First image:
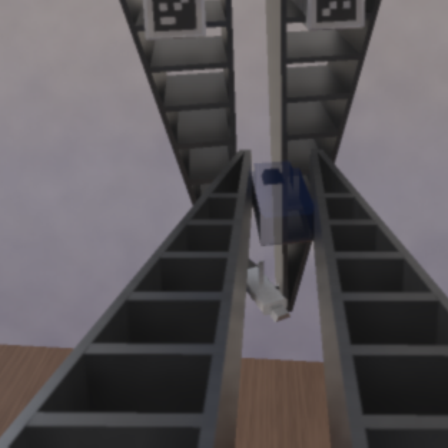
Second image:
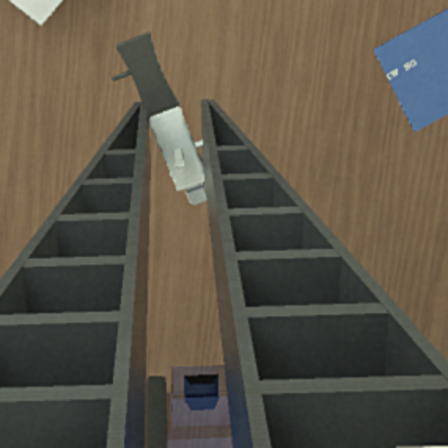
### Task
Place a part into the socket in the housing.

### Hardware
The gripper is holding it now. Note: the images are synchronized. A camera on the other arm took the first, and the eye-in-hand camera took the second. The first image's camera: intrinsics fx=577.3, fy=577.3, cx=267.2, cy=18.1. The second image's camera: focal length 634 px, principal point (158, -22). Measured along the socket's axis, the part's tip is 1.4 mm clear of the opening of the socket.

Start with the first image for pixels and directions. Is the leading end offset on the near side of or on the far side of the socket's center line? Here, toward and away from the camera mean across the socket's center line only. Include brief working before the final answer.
The first image: leading end at (283, 317), socket at (271, 171)
The second image: leading end at (200, 201), socket at (201, 379)
Let g be the gap along the axis, d the offset away from the first image's camera, and s the offset to the right in the first image
s ≈ -7.6 mm
In the first image it looks -45.4 mm out along the axis: 0.48 g - 0.88 d - 0.04 s = -45.4
In the second image it looks 40.2 mm out along the axis: 0.68 g + 0.72 d - 0.12 s = 40.2
Solving: g = 1.8 mm, d = 52.9 mm
Final answer: Far side
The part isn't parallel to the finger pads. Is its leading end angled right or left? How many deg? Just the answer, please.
Right, 19°
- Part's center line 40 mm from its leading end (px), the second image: (144, 67)
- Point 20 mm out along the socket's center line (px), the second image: (198, 288)
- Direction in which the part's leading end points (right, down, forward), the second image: [0.37, 0.91, 0.17]
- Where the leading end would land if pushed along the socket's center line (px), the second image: (200, 205)
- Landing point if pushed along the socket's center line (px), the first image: (284, 320)
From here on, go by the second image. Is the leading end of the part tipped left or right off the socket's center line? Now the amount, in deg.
Right, 19°
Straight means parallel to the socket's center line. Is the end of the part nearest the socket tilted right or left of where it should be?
right
